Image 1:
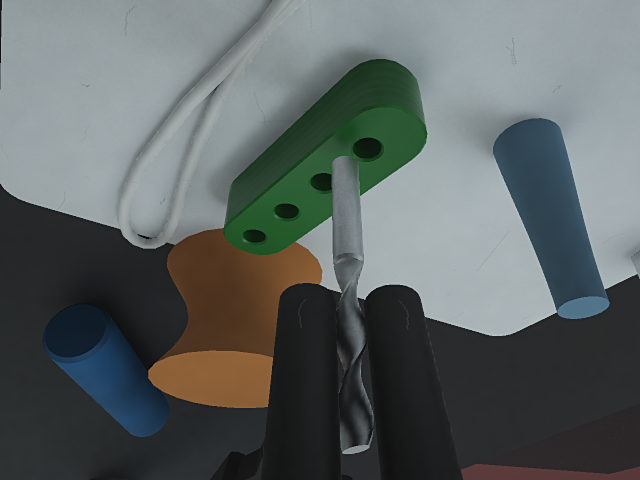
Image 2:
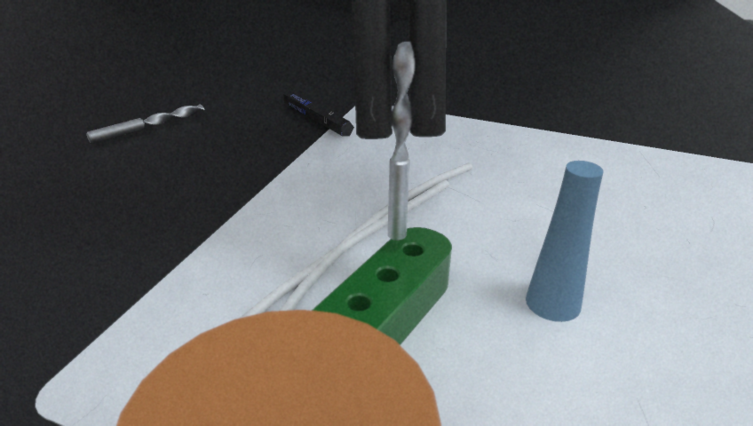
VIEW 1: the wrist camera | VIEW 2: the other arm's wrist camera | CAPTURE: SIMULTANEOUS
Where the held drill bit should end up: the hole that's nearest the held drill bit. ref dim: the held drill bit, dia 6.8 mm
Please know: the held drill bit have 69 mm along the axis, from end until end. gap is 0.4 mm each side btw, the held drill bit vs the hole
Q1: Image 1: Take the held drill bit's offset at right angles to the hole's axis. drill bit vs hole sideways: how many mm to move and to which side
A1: 6.0 mm, right
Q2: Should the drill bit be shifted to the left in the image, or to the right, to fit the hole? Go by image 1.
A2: It should be shifted to the right.
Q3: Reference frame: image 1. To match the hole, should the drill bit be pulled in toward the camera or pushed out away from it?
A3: Pushed out
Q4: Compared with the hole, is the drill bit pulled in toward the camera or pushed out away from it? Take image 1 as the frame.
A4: Pulled in
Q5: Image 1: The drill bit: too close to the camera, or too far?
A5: Too close
